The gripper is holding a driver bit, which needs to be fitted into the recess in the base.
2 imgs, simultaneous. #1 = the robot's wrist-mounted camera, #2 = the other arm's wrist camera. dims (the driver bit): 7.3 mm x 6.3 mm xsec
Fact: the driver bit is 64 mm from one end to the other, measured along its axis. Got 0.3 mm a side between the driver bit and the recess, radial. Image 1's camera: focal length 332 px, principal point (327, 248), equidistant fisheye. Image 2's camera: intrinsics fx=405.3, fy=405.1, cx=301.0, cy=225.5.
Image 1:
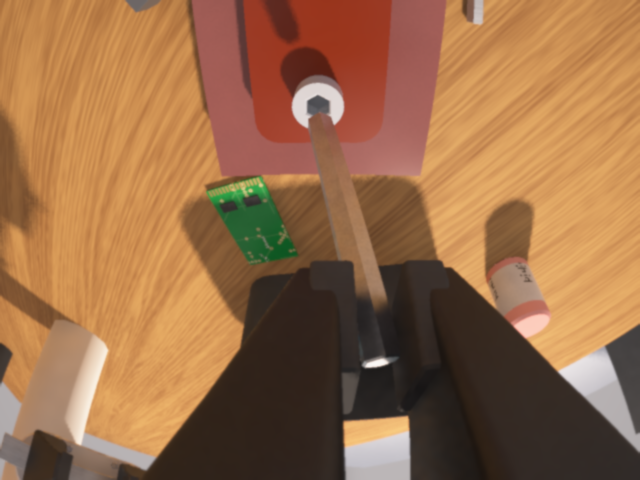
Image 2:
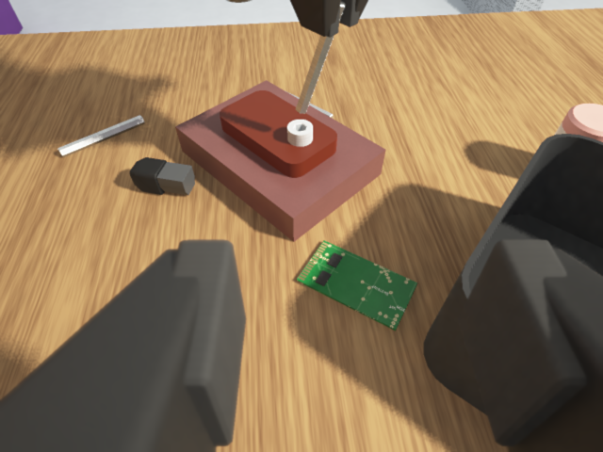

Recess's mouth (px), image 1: (317, 107)
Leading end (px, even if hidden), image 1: (319, 121)
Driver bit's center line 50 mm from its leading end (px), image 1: (363, 288)
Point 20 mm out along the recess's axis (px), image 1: (315, 134)
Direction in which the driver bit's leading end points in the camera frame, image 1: [-0.18, -0.84, 0.52]
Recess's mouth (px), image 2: (300, 127)
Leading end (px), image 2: (300, 110)
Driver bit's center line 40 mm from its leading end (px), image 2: (322, 48)
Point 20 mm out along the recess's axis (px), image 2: (300, 98)
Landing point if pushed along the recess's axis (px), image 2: (300, 126)
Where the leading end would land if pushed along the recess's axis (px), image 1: (320, 107)

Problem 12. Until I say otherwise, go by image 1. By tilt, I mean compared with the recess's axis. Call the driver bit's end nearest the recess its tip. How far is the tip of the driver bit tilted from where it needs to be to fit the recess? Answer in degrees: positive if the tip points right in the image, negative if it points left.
-11°

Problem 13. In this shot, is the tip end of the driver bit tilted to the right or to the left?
It's tilted to the left.

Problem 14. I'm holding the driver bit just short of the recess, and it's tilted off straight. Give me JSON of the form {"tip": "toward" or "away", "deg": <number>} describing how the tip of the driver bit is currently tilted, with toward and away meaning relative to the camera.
{"tip": "toward", "deg": 12}

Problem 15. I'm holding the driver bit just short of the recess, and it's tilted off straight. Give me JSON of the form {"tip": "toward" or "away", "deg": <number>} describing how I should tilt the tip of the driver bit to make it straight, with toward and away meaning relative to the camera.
{"tip": "away", "deg": 12}

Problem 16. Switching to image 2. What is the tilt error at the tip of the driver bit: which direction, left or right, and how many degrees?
Left, 16°

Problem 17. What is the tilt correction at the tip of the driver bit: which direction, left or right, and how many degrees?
Right, 16°
